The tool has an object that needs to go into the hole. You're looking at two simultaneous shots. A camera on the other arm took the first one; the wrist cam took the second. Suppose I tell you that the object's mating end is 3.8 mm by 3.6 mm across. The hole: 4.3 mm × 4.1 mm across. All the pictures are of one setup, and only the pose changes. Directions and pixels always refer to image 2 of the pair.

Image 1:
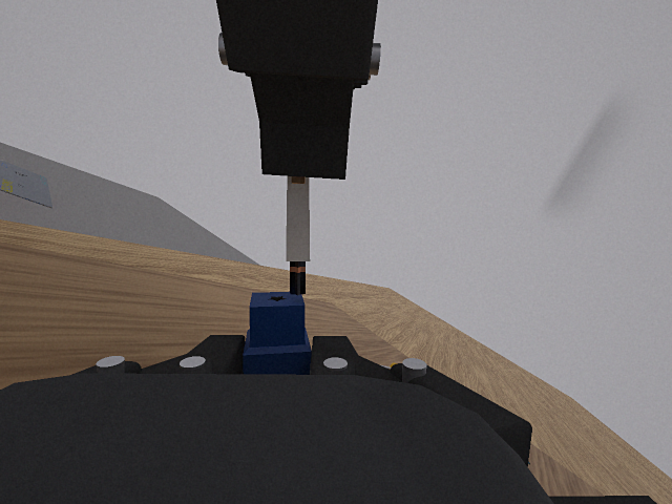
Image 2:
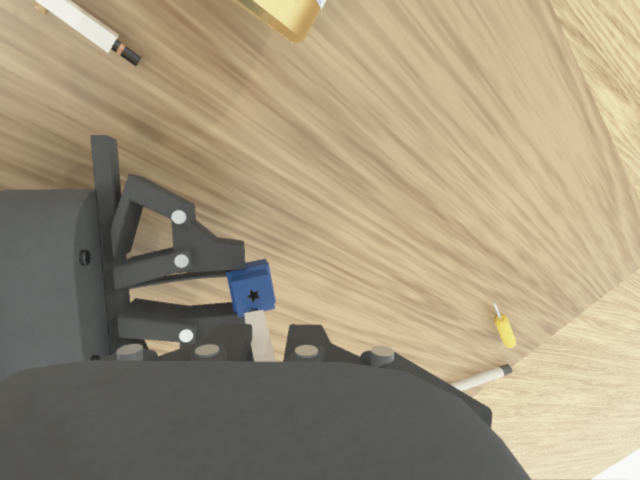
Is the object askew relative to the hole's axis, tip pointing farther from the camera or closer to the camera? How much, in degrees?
0°
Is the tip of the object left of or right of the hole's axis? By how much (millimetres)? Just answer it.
left, 1.5 mm
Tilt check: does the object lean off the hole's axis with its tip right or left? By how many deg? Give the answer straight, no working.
0°
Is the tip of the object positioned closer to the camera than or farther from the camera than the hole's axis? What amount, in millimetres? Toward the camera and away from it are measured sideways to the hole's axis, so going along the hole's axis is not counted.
farther, 5.0 mm
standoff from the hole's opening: 1.5 mm

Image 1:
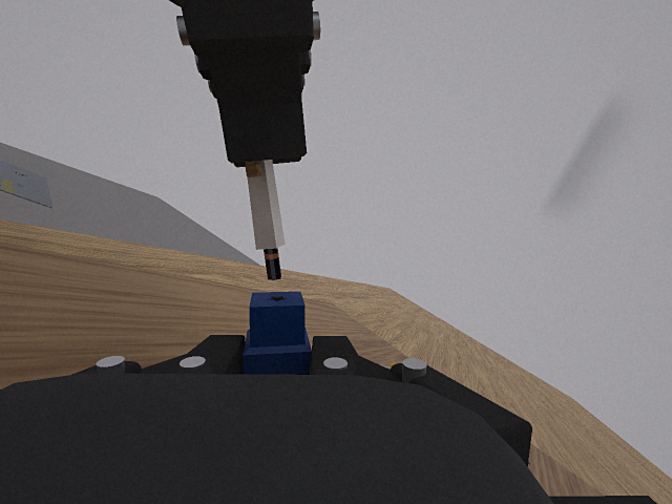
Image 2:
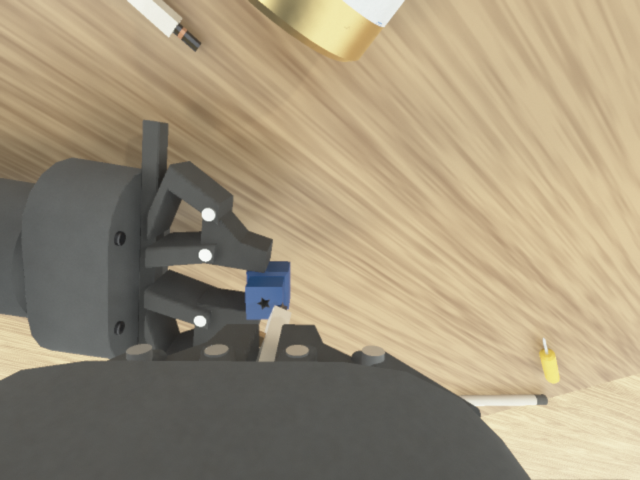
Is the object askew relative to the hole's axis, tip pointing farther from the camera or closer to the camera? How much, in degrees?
farther, 7°
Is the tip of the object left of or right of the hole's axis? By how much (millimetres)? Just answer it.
right, 6.4 mm
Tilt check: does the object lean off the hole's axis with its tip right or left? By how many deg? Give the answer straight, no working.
right, 2°
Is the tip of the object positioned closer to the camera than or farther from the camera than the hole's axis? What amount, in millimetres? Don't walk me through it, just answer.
closer, 1.8 mm
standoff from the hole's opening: 3.5 mm
